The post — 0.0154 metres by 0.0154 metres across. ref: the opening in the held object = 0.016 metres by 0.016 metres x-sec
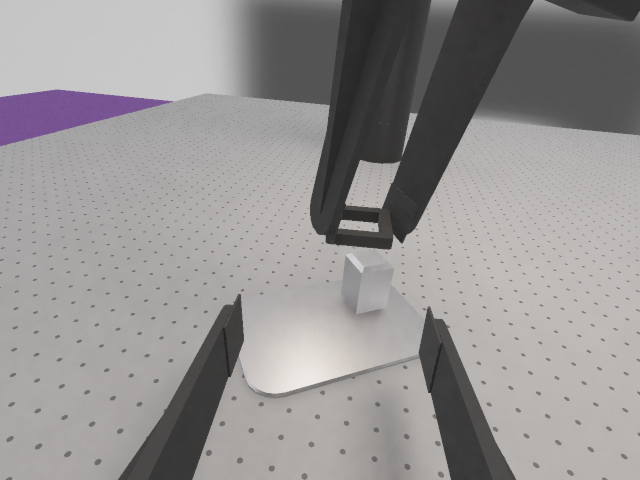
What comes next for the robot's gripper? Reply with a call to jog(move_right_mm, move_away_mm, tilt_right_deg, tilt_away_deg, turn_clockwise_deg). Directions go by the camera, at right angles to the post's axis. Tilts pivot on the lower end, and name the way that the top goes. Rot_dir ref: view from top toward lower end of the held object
jog(6.3, 8.8, 0, 3, -27)
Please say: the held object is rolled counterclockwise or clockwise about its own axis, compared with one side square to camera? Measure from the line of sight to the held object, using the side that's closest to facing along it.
Counterclockwise
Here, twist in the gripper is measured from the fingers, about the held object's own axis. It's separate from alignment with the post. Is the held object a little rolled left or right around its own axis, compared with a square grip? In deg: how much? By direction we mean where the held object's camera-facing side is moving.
27° left
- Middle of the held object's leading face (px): (358, 230)
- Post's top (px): (369, 257)
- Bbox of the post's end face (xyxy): [351, 249, 388, 267]
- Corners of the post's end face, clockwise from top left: (351, 252), (374, 249), (388, 262), (364, 267)
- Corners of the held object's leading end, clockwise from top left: (329, 214), (387, 219), (391, 250), (325, 244)
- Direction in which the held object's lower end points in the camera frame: [-0.05, 0.85, 0.52]
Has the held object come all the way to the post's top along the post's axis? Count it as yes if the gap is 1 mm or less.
No
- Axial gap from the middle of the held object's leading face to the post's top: 16.4 mm
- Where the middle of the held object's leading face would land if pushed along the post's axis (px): (353, 266)
